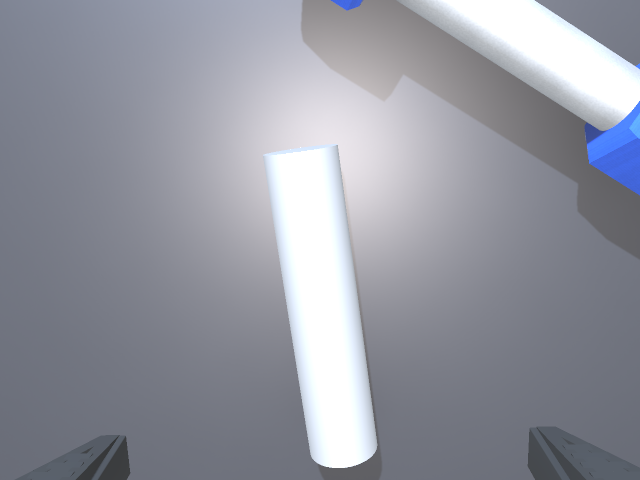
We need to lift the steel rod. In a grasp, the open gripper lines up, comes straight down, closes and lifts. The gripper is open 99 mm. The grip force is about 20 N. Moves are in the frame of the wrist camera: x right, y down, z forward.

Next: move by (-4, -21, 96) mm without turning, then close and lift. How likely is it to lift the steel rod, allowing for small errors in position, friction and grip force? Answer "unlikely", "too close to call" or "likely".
too close to call

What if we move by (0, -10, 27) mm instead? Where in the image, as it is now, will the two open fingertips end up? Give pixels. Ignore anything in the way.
(159, 386) and (494, 379)

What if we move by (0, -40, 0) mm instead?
(128, 295) and (527, 284)

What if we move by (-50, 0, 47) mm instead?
(24, 401) and (322, 395)

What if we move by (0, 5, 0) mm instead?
(128, 473) and (527, 466)
